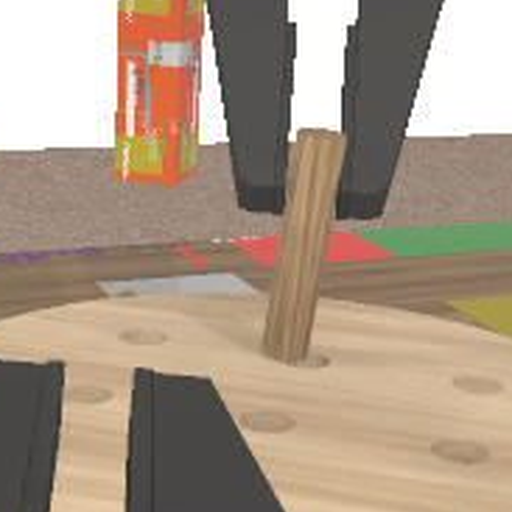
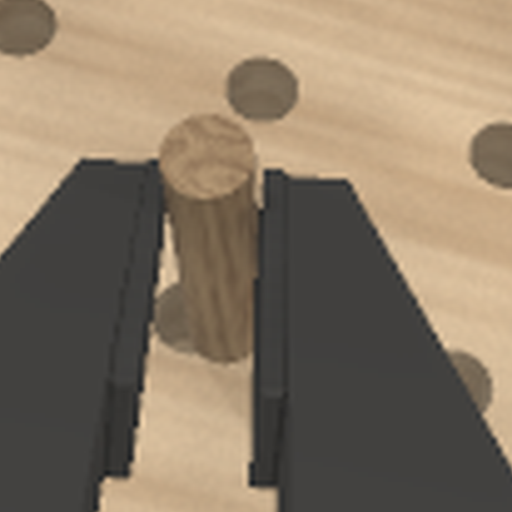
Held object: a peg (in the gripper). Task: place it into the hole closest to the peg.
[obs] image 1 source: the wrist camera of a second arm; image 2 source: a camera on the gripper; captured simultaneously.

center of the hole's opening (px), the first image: (305, 360)
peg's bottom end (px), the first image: (284, 353)
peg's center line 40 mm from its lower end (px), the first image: (320, 144)
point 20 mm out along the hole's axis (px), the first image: (314, 257)
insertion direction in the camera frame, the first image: [-0.05, 0.92, 0.38]
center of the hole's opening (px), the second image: (192, 316)
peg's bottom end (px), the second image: (226, 328)
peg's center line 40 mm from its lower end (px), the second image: (208, 166)
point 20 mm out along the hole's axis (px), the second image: (196, 249)
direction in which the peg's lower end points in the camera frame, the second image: [-0.02, 0.44, 0.90]
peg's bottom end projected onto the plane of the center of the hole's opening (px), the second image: (225, 330)
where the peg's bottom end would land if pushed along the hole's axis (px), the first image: (283, 355)
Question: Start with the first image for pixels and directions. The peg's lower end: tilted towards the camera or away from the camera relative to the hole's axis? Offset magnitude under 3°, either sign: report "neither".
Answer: neither
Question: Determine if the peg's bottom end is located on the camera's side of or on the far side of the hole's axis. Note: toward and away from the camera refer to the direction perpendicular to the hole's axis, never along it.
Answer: far side
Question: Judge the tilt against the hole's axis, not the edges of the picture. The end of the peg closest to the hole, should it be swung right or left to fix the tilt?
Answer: It should be swung right.
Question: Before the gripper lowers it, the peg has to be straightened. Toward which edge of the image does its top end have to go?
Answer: Left
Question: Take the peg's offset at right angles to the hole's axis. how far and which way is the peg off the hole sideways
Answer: 4 mm left
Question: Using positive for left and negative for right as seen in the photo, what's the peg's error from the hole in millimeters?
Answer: +4 mm
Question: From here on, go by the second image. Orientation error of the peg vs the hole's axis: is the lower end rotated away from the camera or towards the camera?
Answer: towards
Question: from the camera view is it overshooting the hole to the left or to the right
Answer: to the right
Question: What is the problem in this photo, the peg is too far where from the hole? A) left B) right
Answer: B
